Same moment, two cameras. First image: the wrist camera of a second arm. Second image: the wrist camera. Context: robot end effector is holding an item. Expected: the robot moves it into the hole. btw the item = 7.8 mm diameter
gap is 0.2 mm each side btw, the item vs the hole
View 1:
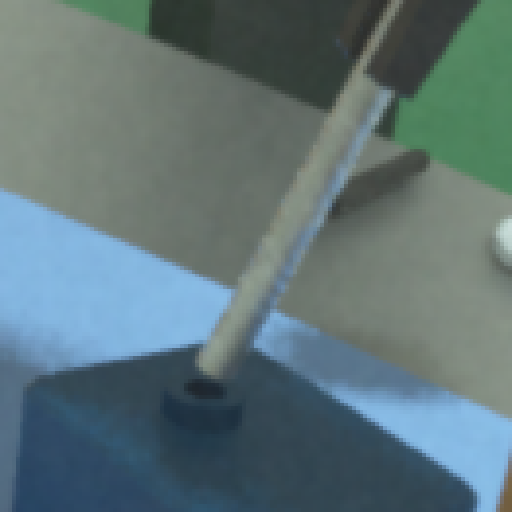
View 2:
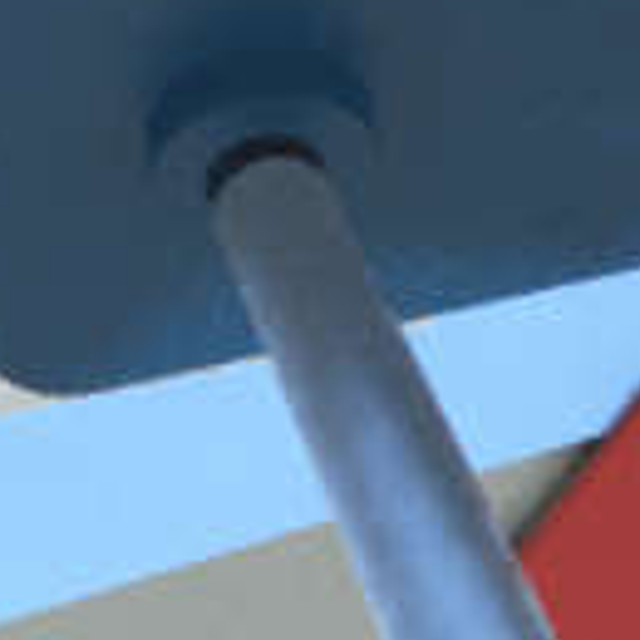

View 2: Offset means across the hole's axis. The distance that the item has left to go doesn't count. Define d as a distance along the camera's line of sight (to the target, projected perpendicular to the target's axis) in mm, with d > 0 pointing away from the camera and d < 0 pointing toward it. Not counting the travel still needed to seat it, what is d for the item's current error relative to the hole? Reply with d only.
-1.2

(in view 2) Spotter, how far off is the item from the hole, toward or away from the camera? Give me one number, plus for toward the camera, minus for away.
+1.2 mm

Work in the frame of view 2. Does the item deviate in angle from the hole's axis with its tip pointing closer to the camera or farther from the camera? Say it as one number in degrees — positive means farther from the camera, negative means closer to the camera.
+18

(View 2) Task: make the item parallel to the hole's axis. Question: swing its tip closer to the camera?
yes

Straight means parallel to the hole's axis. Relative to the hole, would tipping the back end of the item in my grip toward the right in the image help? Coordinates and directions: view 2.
No

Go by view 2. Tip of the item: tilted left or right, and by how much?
Left by 8°
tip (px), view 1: (214, 369)
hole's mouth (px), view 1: (205, 389)
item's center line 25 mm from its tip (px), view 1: (279, 254)
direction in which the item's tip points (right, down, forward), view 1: [-0.38, 0.80, 0.46]
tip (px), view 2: (273, 210)
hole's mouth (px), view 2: (265, 178)
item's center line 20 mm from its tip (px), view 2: (344, 367)
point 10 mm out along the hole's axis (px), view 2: (279, 290)
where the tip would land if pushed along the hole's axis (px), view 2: (267, 165)
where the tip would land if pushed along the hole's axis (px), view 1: (211, 389)
